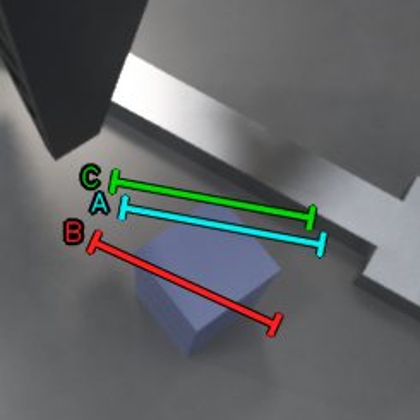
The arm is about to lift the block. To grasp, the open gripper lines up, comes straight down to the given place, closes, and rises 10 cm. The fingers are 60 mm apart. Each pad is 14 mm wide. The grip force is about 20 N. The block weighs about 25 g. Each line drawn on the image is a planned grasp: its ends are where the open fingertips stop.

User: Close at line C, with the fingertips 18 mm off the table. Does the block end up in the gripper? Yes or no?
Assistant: No
